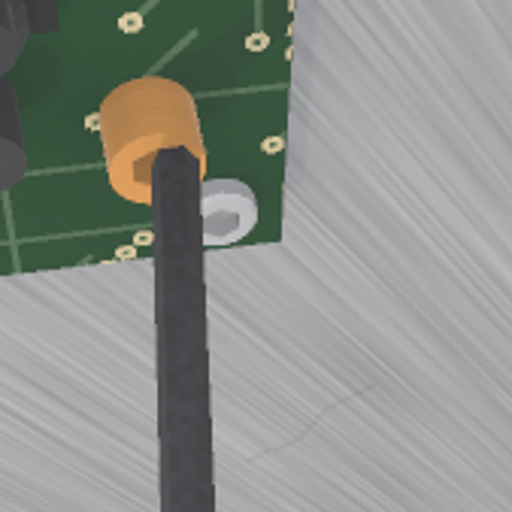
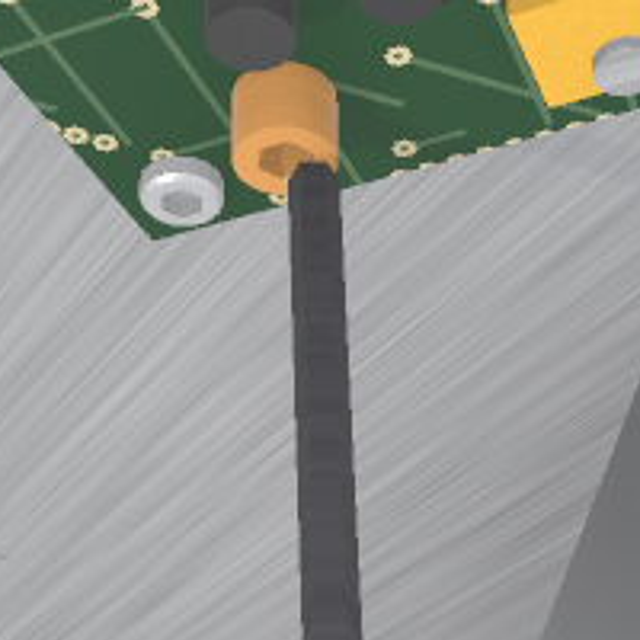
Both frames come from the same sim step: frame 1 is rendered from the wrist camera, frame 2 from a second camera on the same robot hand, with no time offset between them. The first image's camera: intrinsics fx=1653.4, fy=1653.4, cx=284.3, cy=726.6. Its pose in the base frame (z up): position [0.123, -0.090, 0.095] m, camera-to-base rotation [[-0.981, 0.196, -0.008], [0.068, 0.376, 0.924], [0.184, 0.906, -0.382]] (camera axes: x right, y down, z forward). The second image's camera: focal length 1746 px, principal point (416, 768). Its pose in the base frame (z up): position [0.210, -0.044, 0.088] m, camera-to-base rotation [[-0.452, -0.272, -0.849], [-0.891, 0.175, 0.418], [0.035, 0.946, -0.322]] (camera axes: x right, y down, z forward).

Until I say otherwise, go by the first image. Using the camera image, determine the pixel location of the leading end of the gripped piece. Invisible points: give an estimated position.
(175, 161)

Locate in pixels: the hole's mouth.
(157, 169)

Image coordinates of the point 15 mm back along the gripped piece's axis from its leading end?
(181, 321)

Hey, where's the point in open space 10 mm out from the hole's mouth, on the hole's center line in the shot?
(179, 278)

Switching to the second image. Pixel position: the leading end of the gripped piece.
(313, 176)

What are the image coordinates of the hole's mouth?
(285, 161)

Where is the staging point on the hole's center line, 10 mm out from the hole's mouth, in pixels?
(286, 286)

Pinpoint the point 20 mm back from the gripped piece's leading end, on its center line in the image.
(322, 406)

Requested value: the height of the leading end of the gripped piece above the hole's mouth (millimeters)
0.9

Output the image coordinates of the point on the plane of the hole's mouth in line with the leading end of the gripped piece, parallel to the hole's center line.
(313, 166)

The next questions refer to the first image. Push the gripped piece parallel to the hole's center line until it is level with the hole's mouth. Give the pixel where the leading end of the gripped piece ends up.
(173, 152)

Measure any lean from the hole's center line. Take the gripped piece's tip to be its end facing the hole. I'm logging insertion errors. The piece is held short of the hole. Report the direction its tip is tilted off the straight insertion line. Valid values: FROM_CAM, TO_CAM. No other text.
FROM_CAM

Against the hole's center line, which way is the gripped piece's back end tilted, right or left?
Left

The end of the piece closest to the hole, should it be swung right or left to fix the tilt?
It should be swung left.

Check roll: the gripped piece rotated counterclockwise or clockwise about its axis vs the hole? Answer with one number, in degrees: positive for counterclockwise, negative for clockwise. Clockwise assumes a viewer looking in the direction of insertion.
-20.7

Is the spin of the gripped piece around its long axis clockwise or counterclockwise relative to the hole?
Clockwise

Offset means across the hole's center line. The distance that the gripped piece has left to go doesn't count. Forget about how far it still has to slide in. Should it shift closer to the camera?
No

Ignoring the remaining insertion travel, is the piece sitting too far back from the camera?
No.
